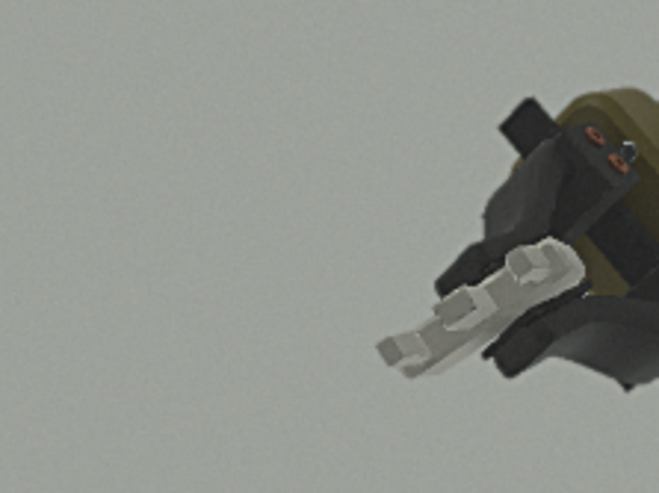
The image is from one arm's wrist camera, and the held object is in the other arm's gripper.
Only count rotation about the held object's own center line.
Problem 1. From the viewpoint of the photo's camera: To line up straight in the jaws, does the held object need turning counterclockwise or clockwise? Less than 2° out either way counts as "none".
Counterclockwise

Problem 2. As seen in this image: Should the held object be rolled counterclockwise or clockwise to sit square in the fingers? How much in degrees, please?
6.0° counterclockwise
